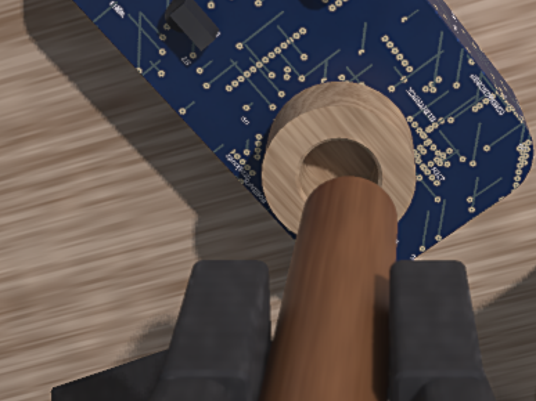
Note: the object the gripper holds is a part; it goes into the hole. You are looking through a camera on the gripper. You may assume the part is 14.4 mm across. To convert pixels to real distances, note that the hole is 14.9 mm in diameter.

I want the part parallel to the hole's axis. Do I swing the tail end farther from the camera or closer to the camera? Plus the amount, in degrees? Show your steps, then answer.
If it were straight, the part would be seen about 27° from end-on
It's seen about 27° from end-on
Its tail end leans 27 - 27 = 0°
Final answer: 0 degrees
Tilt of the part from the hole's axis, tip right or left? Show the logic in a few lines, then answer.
Tip at [349, 219]
30 mm back along its center line: [334, 328]
If it were straight, that would be at [346, 327]
The difference has a component of 12.4 px left
At about 8.0 px/mm, that's 12.4 / 8.0 = 1.6 mm
Its tail end leans asin(1.6 / 30) = 3° that way, so its tip points right
Final answer: right
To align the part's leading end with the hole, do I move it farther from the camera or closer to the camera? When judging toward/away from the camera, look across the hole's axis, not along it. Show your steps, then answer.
Tip at [349, 219], hole at [338, 178]
Gap along the axis ≈ 38.9 mm
Pushed straight in, it lands at [352, 123]
Its miss has a component of 55.1 px closer to the camera
Scale that way ≈ 4.96 px/mm
Offset = 55.1 / 4.96 = 11.1 mm
Final answer: farther
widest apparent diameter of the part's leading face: 95 px
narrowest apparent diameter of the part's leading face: 84 px
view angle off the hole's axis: 25 degrees
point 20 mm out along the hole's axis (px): [336, 227]
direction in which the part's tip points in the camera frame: [0.05, -0.44, 0.90]
